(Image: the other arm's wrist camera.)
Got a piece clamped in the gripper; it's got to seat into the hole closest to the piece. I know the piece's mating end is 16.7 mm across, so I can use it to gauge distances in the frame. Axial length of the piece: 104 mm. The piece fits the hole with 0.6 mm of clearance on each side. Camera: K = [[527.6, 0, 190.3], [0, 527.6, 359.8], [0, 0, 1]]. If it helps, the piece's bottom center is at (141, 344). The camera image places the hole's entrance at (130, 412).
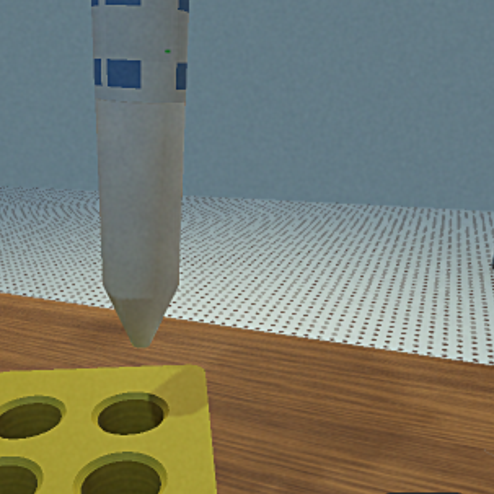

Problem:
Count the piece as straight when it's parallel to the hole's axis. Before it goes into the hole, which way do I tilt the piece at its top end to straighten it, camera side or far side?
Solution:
Far side
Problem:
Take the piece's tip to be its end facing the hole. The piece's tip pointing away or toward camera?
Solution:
away
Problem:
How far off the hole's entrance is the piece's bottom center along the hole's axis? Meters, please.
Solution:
0.0237 m
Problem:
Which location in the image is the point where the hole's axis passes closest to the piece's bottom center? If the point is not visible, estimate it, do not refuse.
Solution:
(122, 331)
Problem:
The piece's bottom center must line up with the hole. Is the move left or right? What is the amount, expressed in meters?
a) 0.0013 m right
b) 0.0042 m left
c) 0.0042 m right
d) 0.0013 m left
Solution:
b
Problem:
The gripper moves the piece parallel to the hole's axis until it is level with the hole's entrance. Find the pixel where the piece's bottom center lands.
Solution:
(148, 427)
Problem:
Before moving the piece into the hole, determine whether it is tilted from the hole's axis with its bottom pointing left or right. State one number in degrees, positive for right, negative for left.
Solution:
-4
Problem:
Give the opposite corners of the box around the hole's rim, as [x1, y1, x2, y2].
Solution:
[96, 394, 163, 431]
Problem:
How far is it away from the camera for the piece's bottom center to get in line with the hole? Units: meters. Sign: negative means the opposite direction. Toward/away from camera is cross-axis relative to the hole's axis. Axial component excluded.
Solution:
0.0082
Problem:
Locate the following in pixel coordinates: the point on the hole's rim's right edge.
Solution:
(163, 408)
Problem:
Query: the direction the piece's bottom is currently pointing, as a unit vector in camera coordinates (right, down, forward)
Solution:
[-0.04, 0.87, 0.49]
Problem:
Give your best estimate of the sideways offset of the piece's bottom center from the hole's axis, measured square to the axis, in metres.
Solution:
0.0092
